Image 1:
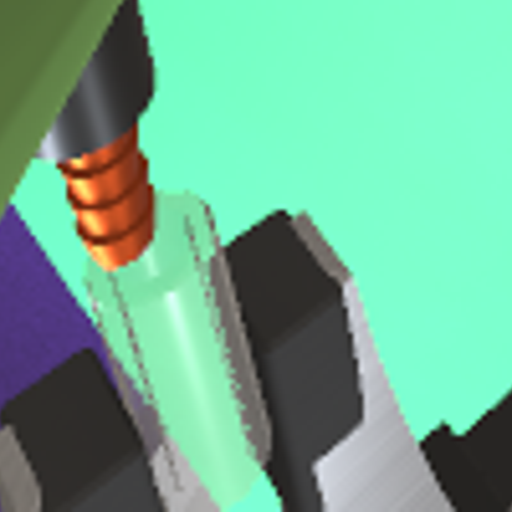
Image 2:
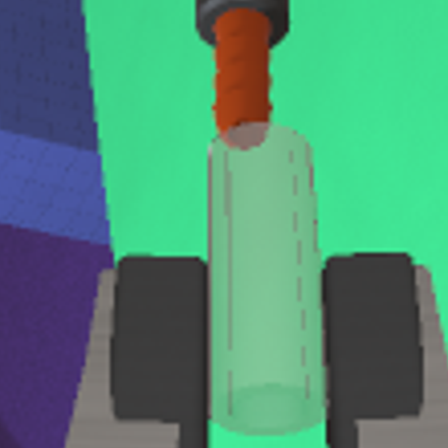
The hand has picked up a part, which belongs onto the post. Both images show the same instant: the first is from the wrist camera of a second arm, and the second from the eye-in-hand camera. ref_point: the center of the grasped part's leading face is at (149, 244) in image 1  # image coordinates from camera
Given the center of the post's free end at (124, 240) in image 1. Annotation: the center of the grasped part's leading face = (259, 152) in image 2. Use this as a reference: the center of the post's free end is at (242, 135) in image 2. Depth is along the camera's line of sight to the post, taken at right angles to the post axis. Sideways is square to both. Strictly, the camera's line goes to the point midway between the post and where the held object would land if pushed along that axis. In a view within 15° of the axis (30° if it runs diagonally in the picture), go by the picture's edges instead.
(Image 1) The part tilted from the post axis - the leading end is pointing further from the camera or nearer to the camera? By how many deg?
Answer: 0°

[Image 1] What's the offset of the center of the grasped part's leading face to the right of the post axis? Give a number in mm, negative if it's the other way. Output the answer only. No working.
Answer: 1
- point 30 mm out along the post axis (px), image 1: (193, 493)
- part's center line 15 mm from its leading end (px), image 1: (187, 372)
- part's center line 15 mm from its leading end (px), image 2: (264, 293)
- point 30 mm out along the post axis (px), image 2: (243, 432)
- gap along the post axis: 2 mm
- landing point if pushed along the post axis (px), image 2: (259, 135)
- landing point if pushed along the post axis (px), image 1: (144, 226)
